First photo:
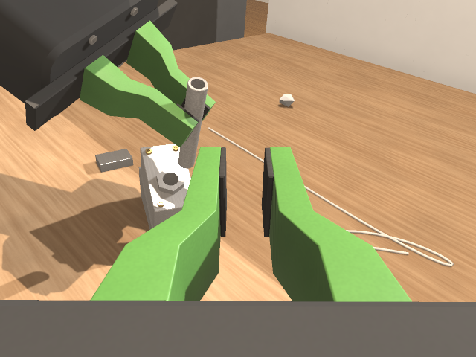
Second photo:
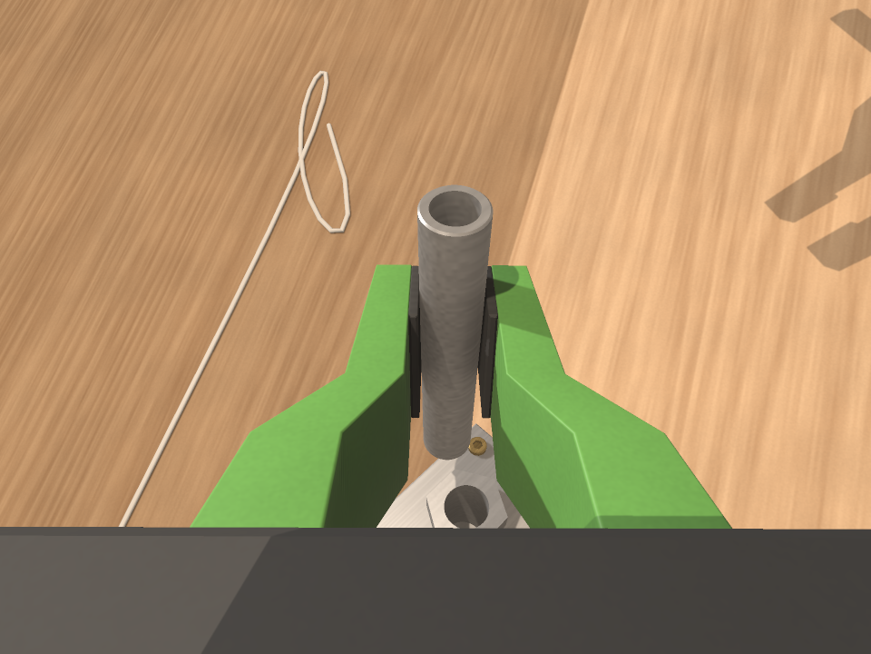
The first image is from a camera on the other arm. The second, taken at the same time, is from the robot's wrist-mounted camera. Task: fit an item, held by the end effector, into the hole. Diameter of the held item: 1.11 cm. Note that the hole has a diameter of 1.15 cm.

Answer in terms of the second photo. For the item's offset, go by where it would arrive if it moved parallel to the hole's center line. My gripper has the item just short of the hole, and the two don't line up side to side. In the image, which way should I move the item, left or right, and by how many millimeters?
Right, 6.0 mm

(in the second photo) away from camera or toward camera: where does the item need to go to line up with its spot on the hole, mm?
toward camera, 7.6 mm
